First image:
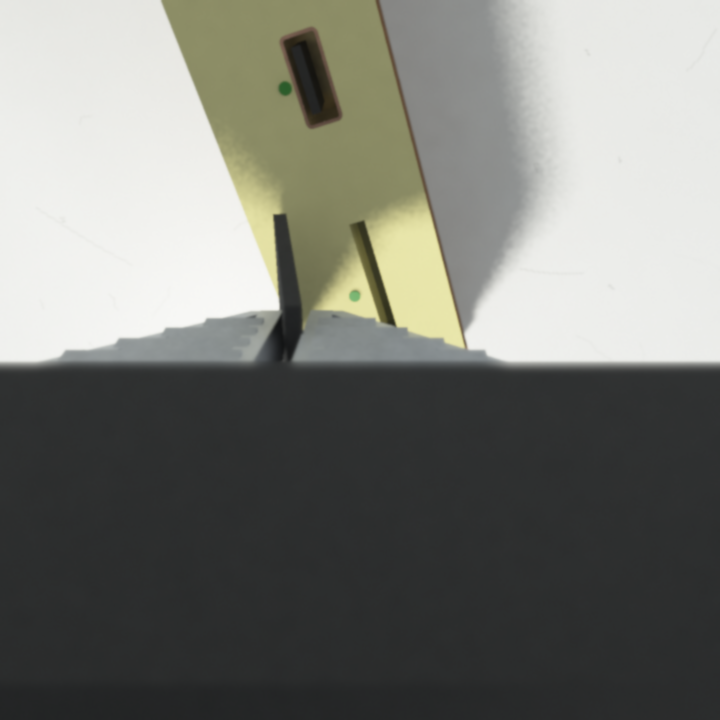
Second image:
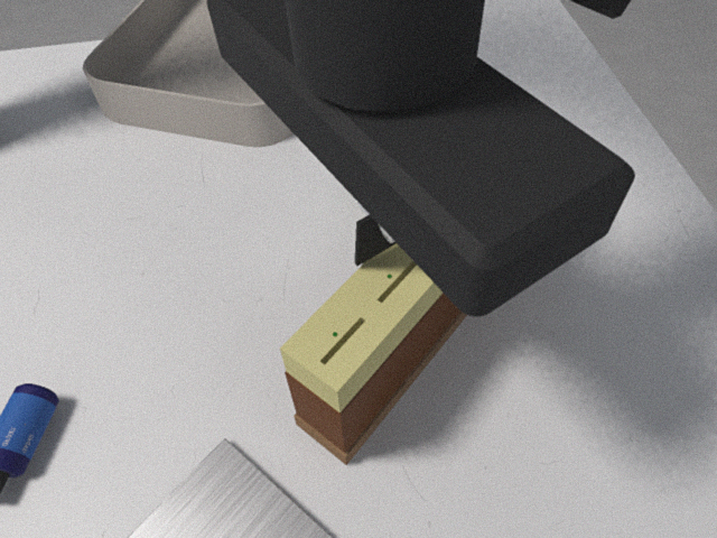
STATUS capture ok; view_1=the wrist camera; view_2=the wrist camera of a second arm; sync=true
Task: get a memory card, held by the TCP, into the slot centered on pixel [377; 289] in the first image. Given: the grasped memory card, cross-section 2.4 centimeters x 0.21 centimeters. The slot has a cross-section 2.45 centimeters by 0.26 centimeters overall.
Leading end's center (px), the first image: (283, 283)
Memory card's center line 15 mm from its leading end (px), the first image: (289, 326)
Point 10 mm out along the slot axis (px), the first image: (378, 314)
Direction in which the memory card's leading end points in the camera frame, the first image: [-0.15, -0.52, 0.84]
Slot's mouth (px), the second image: (397, 281)
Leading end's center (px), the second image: (379, 251)
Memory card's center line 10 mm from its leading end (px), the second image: (380, 238)
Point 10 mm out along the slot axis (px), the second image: (398, 267)
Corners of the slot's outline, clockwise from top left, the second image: (412, 261), (417, 264), (381, 303), (376, 299)
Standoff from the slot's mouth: 2.5 mm
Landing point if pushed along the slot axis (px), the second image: (379, 254)
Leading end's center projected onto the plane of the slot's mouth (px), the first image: (285, 277)

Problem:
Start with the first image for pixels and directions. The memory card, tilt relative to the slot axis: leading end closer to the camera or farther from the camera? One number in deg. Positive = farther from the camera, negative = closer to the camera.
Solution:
-1

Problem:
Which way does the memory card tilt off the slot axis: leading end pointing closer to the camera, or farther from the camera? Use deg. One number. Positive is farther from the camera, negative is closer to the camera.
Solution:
-1

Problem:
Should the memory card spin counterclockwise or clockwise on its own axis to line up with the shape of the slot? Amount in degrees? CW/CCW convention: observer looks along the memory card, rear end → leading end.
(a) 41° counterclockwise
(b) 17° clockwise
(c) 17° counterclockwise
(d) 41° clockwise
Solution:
c

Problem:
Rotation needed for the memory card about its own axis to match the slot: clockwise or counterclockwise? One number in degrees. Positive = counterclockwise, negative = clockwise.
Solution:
17

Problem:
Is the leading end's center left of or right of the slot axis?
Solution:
Left
